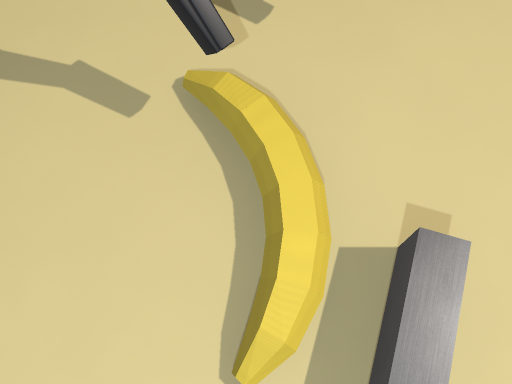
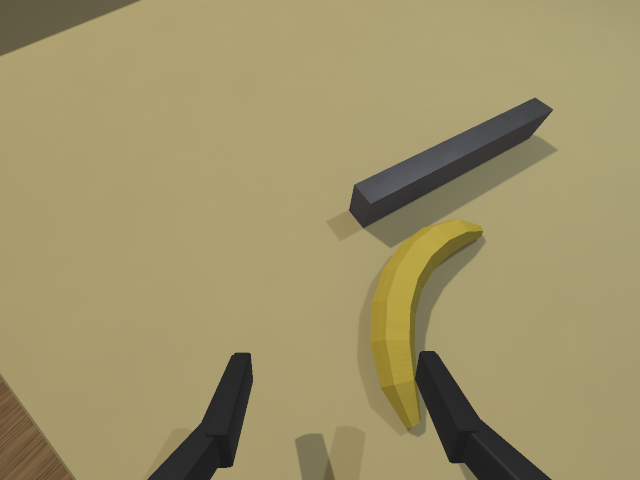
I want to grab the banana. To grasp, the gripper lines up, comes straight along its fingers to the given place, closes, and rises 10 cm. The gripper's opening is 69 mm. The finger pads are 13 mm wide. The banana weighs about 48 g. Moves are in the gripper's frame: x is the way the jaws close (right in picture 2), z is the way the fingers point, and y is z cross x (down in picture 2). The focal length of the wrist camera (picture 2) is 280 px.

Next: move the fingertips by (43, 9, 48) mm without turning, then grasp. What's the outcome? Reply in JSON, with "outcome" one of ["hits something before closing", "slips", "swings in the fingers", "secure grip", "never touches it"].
{"outcome": "secure grip"}

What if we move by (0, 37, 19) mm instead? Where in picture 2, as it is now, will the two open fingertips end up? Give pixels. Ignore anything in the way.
(264, 392) and (394, 391)

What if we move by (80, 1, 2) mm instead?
(440, 363) and (595, 361)

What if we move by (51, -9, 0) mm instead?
(375, 348) and (540, 347)
